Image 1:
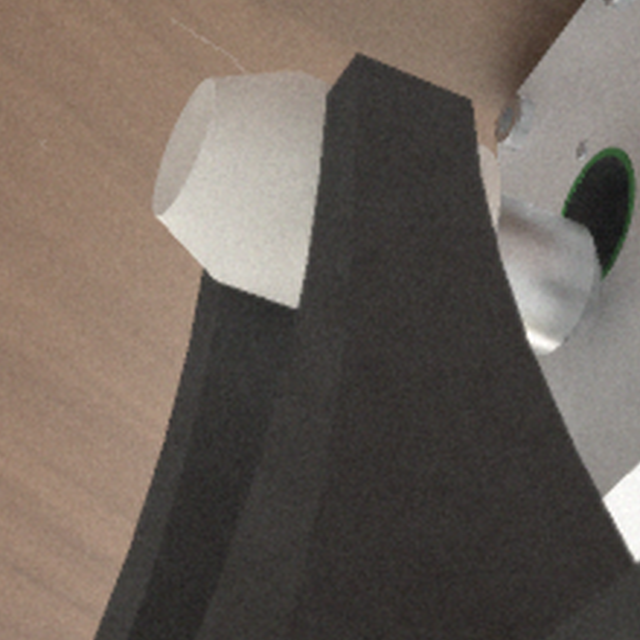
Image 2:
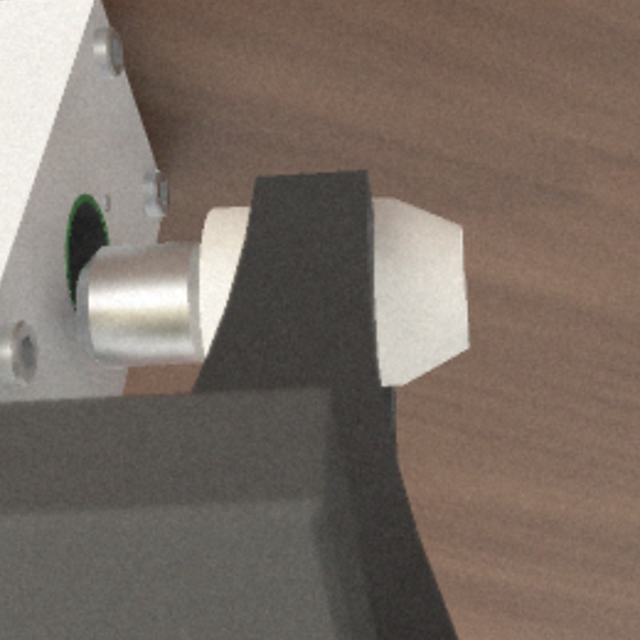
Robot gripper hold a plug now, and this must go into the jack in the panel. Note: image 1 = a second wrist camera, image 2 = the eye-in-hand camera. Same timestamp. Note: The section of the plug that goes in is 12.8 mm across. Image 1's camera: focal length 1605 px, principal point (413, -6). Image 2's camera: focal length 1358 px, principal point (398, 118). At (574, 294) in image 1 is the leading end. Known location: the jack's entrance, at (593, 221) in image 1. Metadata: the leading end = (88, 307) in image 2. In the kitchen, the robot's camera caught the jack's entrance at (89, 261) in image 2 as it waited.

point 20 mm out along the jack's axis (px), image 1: (410, 159)
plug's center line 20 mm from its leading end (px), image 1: (387, 223)
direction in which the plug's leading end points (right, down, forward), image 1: [0.87, 0.38, 0.31]
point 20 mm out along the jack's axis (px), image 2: (264, 247)
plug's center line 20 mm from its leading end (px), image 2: (275, 297)
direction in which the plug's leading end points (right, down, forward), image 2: [-1.00, 0.06, 0.06]
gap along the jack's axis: 0.21 cm
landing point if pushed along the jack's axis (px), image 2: (69, 309)
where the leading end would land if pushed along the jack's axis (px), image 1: (593, 301)
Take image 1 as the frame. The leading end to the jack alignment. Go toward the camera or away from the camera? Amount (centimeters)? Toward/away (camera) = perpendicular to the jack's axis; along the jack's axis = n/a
0.50 cm away
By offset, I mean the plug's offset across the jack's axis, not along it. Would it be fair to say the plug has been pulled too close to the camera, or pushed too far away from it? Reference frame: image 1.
pulled
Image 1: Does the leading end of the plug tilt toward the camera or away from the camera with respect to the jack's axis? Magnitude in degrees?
1° away
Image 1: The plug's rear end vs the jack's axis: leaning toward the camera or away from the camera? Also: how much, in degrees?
1° toward
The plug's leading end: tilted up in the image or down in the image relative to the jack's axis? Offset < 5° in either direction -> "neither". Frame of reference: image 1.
neither
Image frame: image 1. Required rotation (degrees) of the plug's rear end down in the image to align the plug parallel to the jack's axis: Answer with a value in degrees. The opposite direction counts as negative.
+3
